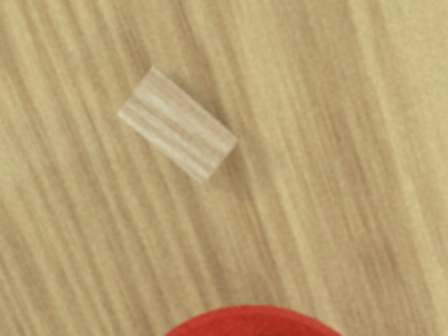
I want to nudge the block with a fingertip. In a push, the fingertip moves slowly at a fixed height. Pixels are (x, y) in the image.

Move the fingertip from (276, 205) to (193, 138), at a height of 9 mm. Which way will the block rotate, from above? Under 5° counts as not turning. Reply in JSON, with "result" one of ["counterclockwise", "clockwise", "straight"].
{"result": "straight"}
